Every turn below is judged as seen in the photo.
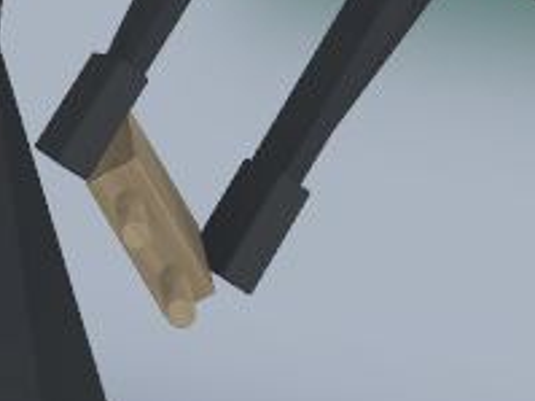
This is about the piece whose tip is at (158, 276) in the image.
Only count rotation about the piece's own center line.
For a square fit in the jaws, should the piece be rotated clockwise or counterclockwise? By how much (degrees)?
Counterclockwise, 24.7 degrees

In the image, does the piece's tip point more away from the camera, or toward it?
Toward
